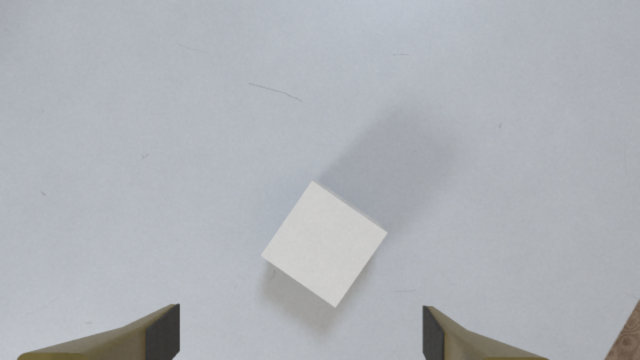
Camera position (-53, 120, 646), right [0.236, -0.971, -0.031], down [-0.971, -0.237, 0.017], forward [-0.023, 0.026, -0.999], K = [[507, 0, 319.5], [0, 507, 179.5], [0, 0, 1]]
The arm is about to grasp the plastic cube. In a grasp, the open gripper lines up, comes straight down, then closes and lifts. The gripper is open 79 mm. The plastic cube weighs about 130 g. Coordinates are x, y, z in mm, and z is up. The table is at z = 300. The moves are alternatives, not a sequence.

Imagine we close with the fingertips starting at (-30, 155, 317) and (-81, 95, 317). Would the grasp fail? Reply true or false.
true

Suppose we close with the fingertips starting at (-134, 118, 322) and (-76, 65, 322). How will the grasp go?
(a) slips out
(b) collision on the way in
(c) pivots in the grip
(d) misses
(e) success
a

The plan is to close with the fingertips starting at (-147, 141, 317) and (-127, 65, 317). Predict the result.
It slips out as the fingers close.

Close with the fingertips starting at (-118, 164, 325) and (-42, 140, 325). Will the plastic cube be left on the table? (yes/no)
yes

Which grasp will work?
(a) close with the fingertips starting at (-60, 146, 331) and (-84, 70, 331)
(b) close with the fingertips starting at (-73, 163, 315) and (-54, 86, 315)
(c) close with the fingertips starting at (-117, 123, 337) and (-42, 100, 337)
(a)

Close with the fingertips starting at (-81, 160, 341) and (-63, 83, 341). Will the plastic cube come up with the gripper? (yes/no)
no
